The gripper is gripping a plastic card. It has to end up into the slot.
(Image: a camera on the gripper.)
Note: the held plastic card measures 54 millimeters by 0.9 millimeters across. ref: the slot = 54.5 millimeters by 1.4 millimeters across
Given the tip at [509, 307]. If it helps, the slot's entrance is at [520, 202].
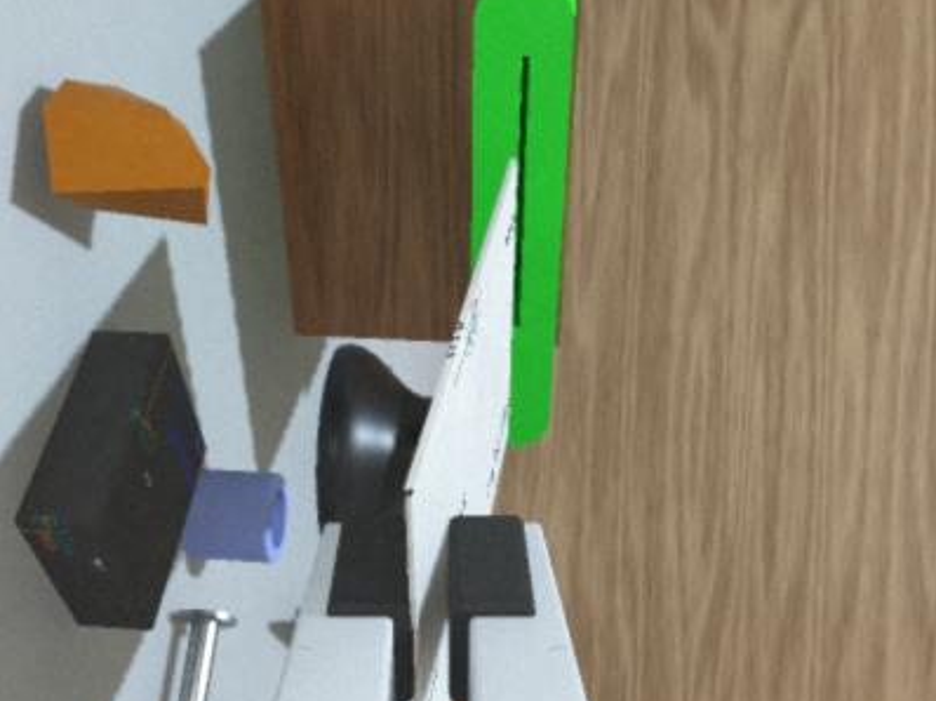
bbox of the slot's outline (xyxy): [512, 62, 529, 323]
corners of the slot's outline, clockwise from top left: [521, 62], [529, 62], [519, 323], [512, 322]
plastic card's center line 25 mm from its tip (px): [489, 383]
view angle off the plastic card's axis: 30°
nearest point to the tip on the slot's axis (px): [512, 268]
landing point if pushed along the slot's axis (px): [517, 237]
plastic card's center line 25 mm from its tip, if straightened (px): [500, 381]
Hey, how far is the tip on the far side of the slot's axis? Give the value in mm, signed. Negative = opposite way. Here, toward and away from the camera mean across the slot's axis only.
7
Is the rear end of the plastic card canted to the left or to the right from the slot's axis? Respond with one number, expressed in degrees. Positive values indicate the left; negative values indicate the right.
4
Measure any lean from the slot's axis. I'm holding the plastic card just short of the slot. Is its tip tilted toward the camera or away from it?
Toward the camera.
